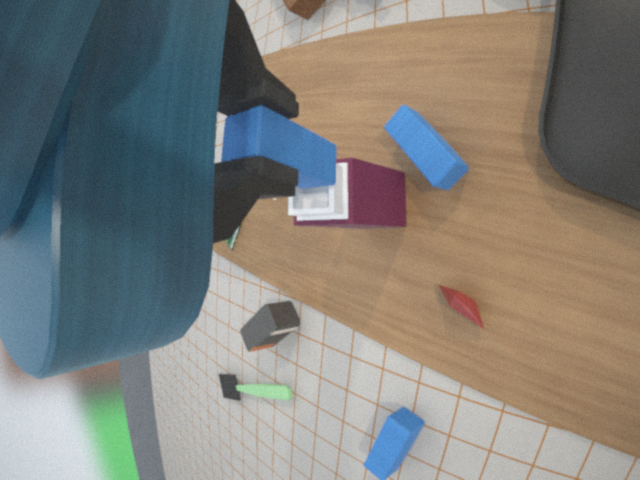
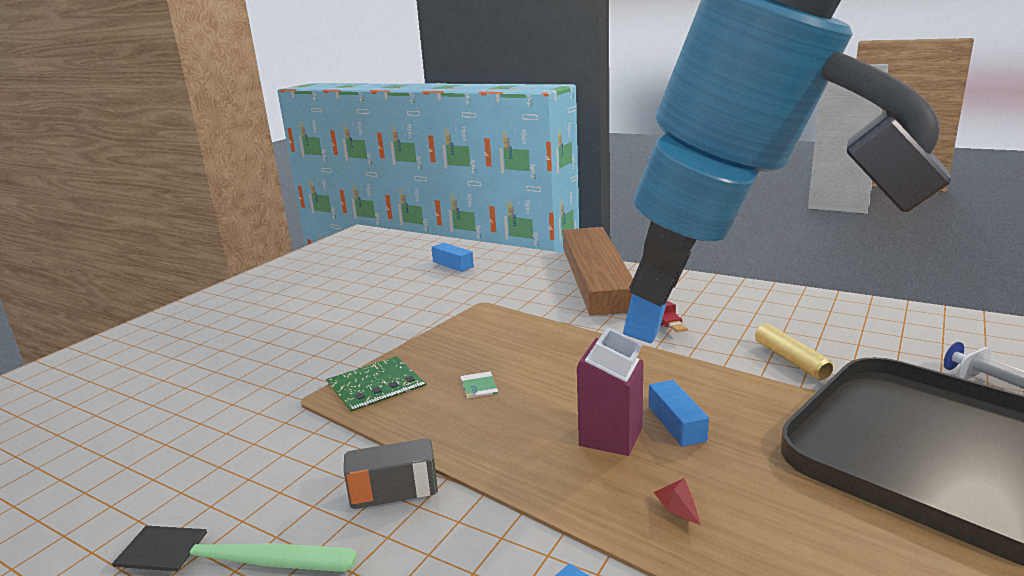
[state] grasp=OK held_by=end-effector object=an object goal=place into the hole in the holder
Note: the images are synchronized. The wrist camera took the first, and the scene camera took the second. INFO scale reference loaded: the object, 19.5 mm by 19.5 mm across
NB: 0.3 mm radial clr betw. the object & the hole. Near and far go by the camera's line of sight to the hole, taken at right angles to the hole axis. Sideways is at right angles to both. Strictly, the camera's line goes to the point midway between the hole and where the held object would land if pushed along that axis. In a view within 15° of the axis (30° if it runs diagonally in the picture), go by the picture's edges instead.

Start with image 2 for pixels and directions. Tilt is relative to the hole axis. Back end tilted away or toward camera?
away
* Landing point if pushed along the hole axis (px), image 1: (326, 170)
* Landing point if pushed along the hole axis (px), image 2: (635, 344)
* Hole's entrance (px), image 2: (619, 343)
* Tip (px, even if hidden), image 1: (319, 167)
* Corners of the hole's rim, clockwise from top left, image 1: (292, 170), (328, 166), (329, 207), (292, 209)
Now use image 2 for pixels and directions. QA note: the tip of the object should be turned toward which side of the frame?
Left
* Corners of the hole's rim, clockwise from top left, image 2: (609, 330), (638, 343), (630, 358), (600, 343)
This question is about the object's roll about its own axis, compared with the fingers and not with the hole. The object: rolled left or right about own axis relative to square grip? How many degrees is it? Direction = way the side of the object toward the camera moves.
Right, 0.3°
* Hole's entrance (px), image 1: (310, 188)
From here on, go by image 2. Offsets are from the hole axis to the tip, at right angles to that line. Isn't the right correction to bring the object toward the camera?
Yes
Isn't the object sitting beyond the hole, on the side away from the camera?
Yes
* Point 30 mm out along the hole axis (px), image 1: (279, 179)
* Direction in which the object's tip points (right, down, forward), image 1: [0.55, 0.07, 0.83]
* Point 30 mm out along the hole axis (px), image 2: (636, 305)
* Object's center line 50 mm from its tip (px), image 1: (242, 136)
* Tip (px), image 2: (640, 333)
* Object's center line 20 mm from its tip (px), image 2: (647, 306)
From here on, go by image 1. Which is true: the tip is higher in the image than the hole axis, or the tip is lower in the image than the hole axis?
Higher
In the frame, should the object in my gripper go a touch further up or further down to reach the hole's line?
down
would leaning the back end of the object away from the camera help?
no
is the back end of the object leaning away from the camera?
yes
